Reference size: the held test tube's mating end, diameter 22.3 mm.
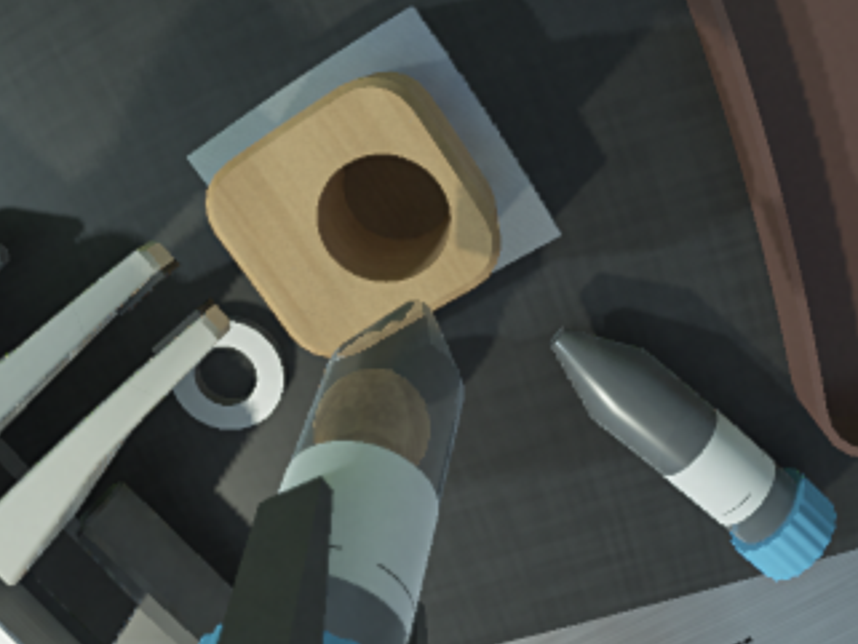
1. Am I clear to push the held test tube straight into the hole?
Not yet. Swing the held test tube's rear end 6° to the right and 20° toward the top of the picture, pivoting on its tip. Shift the held test tube 7.6 mm to the left and 13.7 mm toward the top of the picture. Then slide it straight in.

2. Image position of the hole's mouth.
[383, 218]

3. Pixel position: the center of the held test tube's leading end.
[416, 312]

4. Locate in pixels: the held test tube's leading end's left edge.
[401, 310]

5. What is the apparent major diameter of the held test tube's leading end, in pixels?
32 px

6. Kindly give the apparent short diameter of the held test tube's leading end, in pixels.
25 px

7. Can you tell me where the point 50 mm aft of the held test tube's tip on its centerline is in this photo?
[352, 526]

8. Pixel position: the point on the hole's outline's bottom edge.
[380, 282]

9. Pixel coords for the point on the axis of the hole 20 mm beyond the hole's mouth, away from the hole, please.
[372, 240]

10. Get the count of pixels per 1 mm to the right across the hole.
5.4

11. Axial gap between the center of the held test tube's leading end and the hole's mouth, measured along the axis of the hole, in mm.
Can't tell exactly from nearly end-on: about 5 to 24 mm. A look from the side would settle it.

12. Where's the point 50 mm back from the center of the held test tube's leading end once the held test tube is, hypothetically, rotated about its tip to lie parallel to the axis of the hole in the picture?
[394, 424]

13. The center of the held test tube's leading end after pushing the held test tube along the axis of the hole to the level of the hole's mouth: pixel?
[420, 291]

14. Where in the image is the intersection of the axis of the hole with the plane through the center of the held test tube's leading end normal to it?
[376, 234]
